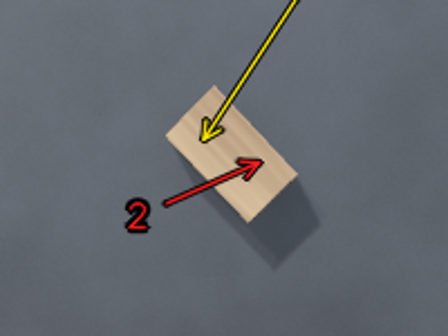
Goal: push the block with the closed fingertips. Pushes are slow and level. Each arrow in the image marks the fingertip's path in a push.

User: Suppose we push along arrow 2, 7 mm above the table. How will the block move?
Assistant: It slides, and turns counterclockwise by about 45° (seen from above).
